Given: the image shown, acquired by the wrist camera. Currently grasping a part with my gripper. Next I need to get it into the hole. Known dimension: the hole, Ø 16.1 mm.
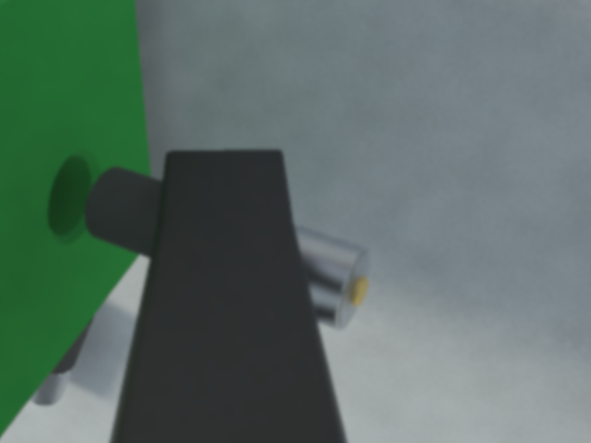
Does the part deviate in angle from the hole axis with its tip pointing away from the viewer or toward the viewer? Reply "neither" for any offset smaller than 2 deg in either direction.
Away
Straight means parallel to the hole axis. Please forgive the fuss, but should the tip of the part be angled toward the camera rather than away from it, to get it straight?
Yes
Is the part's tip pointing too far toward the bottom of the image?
No
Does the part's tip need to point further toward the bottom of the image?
Yes
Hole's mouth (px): (75, 197)
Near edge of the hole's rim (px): (54, 192)
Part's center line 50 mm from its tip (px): (355, 289)
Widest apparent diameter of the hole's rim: 83 px
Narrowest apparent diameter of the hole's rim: 41 px
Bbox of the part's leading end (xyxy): [83, 165, 129, 237]
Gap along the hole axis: 7.6 mm
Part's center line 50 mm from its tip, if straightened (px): (367, 267)
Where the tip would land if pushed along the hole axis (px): (72, 193)
